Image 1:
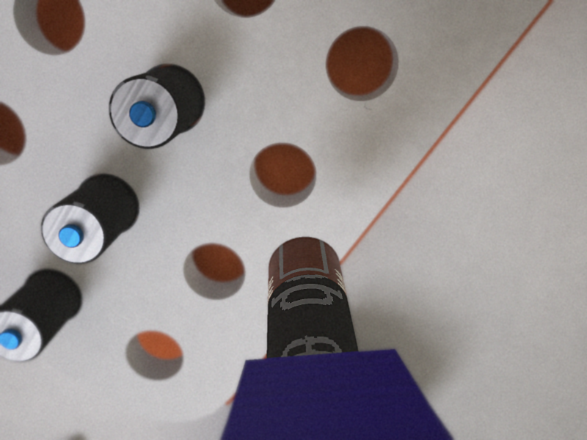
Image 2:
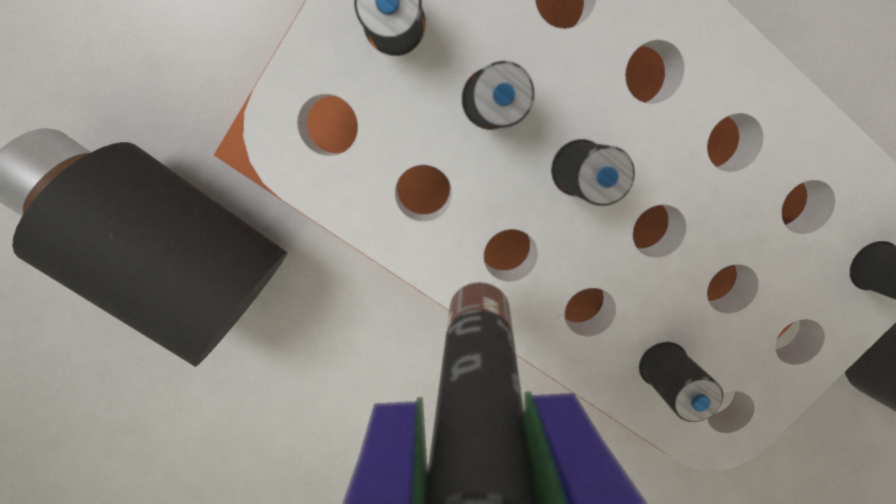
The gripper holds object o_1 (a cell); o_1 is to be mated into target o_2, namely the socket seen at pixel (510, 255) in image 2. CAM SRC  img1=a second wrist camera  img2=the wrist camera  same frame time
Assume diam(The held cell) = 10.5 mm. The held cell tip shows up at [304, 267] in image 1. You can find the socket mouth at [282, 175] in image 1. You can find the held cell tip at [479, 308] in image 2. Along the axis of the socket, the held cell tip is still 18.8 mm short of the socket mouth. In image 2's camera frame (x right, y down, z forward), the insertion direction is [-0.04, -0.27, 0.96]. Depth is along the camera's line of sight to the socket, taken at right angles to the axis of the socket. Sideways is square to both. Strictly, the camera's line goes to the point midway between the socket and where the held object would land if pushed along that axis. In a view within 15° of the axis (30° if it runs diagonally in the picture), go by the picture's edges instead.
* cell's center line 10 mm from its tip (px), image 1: [307, 306]

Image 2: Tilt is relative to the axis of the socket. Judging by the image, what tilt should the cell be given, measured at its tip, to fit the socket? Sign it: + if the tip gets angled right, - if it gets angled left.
-7°

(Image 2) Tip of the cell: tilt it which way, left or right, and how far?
7° to the left
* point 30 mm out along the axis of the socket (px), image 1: [266, 241]
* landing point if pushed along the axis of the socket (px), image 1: [307, 222]
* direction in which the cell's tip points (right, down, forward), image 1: [-0.03, -0.44, 0.90]
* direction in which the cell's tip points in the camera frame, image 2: [0.06, -0.34, 0.94]

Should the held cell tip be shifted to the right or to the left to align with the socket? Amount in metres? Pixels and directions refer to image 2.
0.0096 m right

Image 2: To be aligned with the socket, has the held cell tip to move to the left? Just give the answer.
no
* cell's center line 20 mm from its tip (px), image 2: [479, 376]
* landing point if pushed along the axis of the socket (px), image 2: [469, 274]
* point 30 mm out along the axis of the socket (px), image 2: [545, 311]

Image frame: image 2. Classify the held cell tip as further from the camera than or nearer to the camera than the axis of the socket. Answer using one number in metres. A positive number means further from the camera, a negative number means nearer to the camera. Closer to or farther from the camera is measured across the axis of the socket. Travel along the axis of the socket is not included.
+0.0002

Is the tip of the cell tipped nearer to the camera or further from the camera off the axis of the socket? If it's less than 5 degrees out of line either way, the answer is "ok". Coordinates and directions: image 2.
ok
